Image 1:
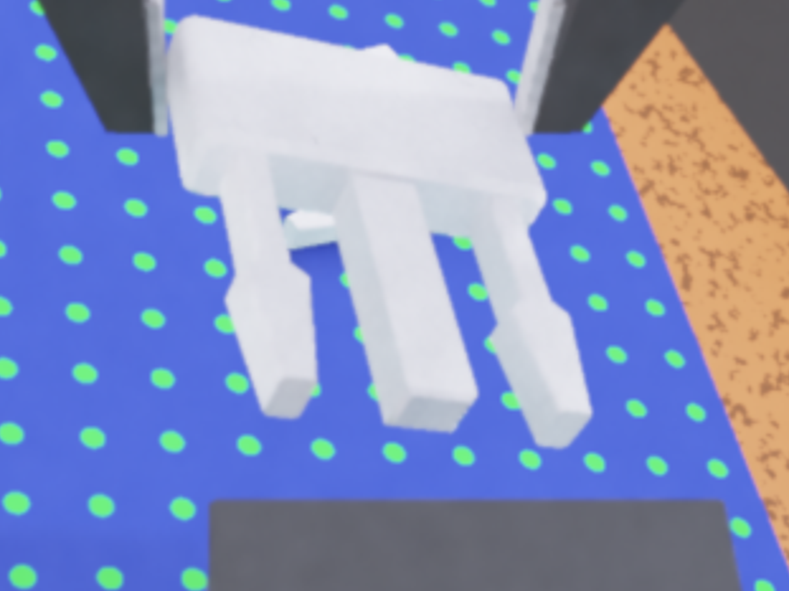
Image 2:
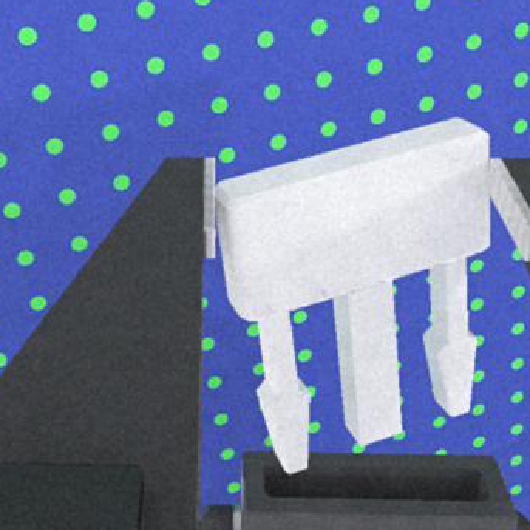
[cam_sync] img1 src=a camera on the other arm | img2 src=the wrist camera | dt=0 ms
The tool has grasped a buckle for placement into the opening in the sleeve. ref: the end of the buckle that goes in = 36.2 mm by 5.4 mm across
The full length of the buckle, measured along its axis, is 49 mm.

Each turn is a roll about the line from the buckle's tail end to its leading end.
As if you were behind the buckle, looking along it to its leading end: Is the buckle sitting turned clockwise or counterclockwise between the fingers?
Counterclockwise

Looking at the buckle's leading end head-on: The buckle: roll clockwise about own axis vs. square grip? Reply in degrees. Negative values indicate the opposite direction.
18.7

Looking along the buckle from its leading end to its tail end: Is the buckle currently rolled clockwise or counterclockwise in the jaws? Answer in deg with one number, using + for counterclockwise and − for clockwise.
-18.7

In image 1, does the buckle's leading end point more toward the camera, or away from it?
Toward
